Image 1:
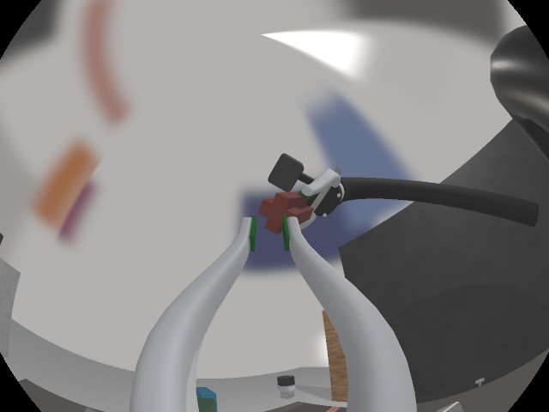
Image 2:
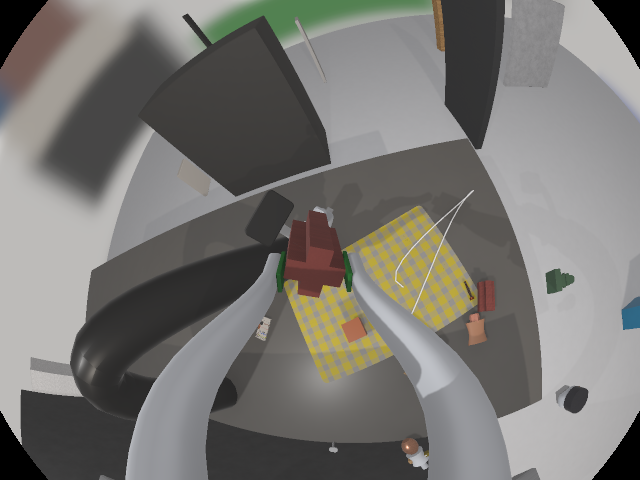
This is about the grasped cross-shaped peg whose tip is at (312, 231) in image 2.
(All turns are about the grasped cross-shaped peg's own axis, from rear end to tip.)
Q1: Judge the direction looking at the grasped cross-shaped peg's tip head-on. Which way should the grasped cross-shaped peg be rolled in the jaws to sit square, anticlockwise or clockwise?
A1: Clockwise
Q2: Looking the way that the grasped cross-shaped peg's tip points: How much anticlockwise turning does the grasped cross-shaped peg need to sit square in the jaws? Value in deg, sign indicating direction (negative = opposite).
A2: 14
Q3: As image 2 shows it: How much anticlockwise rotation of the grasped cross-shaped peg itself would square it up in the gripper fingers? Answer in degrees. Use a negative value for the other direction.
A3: 14
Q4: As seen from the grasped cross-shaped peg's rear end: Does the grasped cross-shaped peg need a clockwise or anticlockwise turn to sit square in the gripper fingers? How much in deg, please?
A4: 14° anticlockwise
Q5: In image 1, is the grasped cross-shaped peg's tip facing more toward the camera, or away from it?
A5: Toward
